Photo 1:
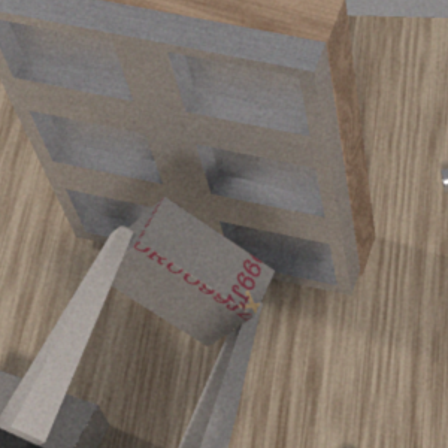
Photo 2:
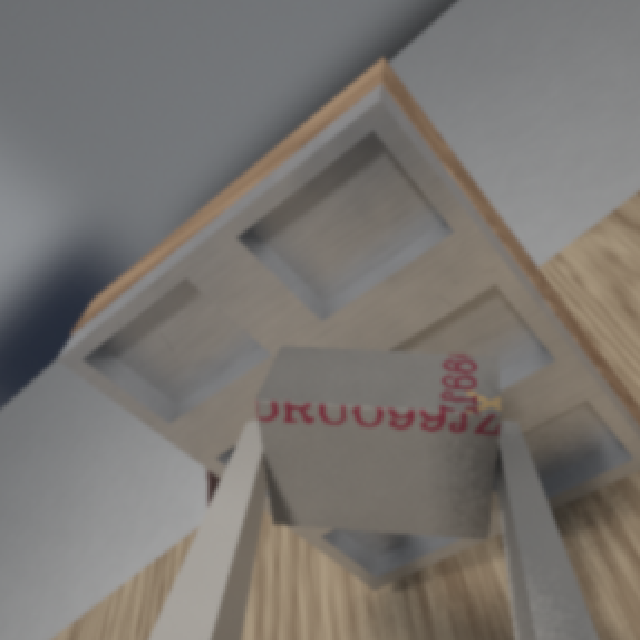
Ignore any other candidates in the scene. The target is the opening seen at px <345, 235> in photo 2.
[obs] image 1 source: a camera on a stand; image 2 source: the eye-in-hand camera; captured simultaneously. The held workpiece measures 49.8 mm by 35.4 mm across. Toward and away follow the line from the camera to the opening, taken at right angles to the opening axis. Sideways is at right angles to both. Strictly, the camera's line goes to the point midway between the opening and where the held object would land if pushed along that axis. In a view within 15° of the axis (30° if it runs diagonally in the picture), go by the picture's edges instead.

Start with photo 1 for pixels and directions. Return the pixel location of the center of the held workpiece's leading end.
(198, 251)
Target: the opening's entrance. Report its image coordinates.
(240, 95)
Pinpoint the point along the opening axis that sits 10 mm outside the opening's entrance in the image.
(231, 115)
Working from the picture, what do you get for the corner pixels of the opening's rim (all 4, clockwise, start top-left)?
(167, 51), (299, 77), (309, 136), (185, 111)
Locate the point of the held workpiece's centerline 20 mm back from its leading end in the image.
(177, 292)
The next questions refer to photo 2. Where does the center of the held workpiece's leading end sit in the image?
(388, 412)
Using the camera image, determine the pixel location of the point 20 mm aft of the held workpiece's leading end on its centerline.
(379, 468)
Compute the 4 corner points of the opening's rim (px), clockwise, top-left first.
(236, 237), (373, 130), (454, 232), (321, 321)
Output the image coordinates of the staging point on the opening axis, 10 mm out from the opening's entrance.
(342, 251)
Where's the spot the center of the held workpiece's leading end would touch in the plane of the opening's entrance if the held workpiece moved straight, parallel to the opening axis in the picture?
(391, 283)
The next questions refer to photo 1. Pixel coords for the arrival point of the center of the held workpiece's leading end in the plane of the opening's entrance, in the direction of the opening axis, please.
(250, 128)
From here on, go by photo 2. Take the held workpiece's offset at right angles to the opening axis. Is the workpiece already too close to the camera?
No
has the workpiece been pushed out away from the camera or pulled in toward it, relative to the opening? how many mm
pushed out away from the camera, 15.2 mm
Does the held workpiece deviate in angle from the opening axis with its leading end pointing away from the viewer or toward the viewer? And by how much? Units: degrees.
Away, 5 degrees
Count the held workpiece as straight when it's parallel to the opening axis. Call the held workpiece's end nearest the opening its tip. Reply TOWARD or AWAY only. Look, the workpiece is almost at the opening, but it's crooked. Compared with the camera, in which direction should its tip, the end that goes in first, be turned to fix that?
TOWARD
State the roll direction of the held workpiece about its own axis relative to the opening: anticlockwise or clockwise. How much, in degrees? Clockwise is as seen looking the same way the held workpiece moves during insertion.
Clockwise, 38 degrees
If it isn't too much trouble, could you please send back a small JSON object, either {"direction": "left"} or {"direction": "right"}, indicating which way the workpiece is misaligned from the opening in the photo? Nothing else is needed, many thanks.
{"direction": "right"}
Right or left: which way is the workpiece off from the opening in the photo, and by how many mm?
Right, 15.3 mm
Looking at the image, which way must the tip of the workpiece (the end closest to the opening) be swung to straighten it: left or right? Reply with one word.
left
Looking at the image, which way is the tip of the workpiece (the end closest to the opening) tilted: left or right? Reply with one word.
right
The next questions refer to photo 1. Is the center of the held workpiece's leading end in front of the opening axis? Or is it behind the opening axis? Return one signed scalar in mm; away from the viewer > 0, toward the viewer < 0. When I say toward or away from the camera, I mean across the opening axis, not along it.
19.8
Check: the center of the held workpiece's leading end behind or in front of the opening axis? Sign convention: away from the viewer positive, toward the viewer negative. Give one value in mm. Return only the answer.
19.8
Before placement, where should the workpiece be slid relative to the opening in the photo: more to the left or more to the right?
It should be slid more to the left.
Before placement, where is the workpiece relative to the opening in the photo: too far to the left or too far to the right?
It's too far to the right.
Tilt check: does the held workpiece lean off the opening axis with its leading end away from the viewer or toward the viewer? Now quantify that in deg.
Away, 7 degrees
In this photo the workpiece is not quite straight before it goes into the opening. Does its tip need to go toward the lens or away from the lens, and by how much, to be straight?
Toward the lens, 7°
